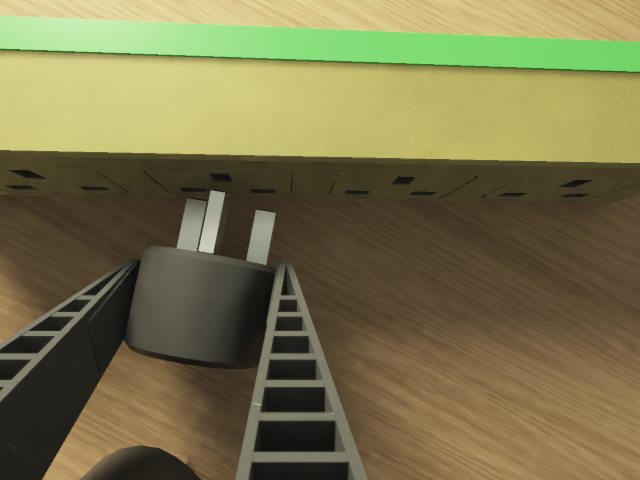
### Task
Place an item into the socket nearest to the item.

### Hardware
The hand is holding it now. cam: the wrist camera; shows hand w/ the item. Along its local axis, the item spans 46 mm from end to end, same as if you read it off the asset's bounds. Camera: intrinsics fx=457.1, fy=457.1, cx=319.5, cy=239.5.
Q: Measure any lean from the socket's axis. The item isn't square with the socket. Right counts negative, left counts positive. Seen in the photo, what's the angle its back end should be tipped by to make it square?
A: -9.8°
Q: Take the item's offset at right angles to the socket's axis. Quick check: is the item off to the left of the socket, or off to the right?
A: It's off to the right.
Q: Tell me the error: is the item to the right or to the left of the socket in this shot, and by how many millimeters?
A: To the right, 0.7 millimeters
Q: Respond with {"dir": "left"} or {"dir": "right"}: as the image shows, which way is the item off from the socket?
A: {"dir": "right"}
